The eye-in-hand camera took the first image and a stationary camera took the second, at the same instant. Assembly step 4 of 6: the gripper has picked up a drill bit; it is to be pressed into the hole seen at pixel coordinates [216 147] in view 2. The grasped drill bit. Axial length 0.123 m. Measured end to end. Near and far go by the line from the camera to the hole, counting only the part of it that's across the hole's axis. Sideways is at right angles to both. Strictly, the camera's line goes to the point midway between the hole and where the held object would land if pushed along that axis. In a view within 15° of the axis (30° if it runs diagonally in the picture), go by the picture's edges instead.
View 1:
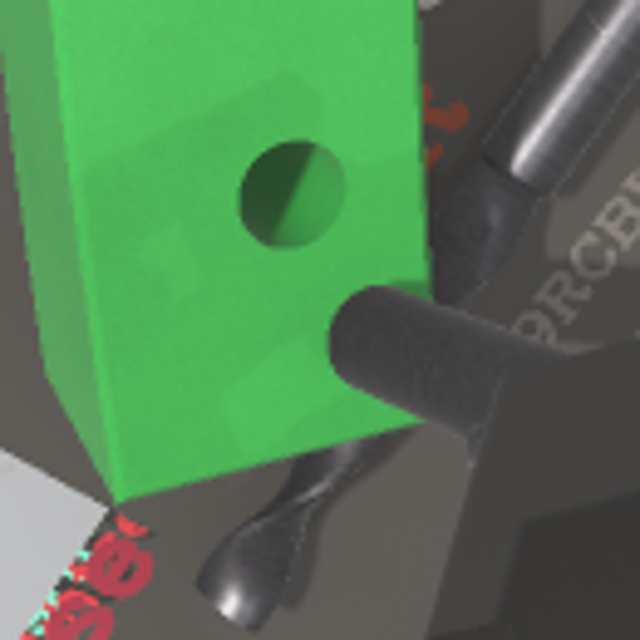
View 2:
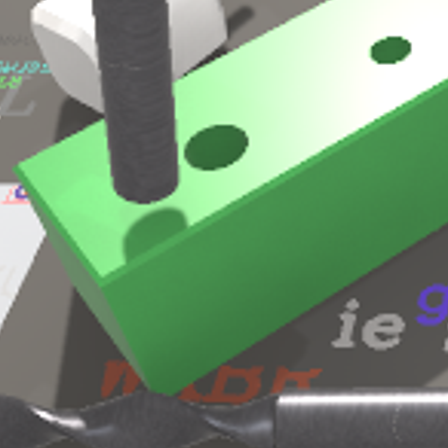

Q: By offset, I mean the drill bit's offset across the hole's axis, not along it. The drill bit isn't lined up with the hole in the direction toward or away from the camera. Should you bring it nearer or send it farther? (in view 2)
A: Farther
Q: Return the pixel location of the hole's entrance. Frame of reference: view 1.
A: (292, 195)
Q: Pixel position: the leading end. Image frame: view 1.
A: (370, 336)
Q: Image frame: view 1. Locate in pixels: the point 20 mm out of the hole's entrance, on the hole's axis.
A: (359, 263)
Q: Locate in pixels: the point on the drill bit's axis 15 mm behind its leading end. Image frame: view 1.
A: (437, 364)
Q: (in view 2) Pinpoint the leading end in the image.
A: (146, 184)
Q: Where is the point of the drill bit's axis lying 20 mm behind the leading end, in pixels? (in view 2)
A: (139, 102)
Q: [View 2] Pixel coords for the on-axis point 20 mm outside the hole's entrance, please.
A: (187, 68)
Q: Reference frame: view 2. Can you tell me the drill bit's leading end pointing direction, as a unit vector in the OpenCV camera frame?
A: [-0.14, 0.72, 0.68]
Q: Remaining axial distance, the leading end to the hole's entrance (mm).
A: 5.6 mm
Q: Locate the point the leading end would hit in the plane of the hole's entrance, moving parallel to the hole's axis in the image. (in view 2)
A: (155, 205)
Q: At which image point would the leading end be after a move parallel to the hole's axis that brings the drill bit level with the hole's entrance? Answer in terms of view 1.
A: (351, 316)
